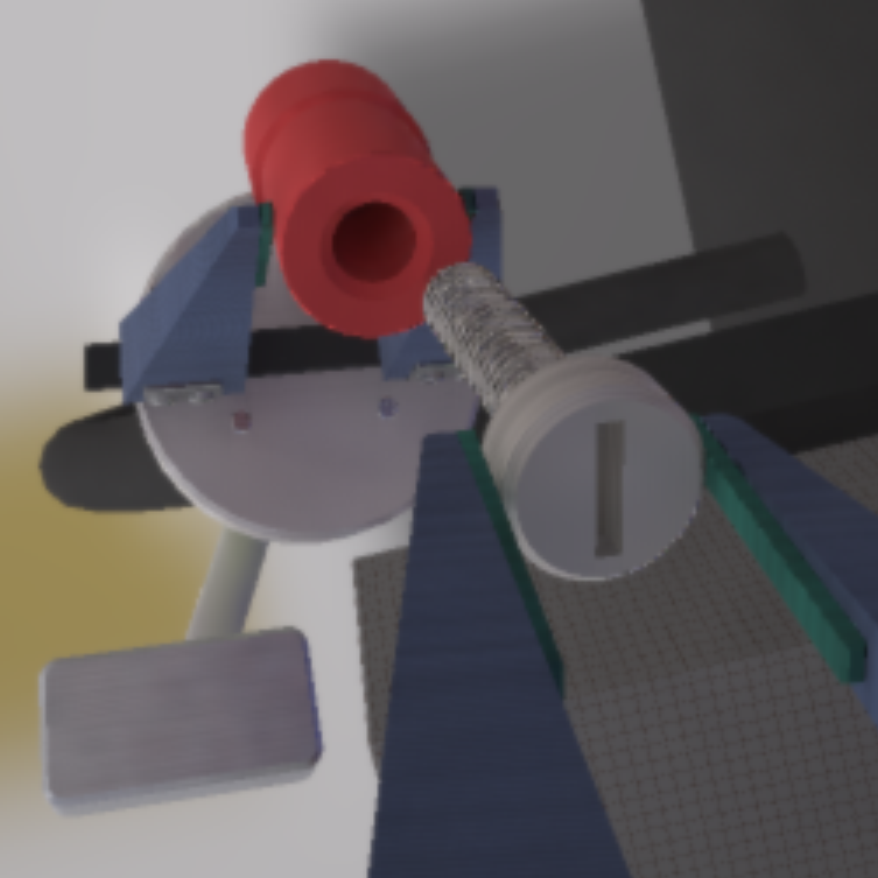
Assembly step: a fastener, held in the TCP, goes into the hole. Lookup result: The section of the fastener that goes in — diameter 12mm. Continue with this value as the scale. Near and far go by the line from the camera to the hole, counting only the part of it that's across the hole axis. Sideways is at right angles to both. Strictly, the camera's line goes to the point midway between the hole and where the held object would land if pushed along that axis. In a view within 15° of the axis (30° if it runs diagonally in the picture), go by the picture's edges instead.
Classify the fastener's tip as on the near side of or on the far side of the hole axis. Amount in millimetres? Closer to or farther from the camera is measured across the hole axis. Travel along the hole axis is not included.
13 mm to the far side

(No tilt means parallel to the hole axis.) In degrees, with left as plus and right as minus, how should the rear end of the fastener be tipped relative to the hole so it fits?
+3.5°

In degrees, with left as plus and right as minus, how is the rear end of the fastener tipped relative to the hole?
-3.5°

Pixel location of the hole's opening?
(376,247)

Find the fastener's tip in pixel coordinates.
(461,299)

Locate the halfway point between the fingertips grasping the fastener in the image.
(576,436)

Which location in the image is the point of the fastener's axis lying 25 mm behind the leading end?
(520,375)

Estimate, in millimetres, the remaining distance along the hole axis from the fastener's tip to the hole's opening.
1 mm

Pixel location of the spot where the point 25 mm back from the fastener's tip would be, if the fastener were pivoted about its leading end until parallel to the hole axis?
(507,376)

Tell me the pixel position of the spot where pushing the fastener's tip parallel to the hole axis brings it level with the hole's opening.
(460,298)

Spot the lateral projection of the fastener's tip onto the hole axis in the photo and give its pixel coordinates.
(377,248)

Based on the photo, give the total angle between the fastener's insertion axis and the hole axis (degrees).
4.0
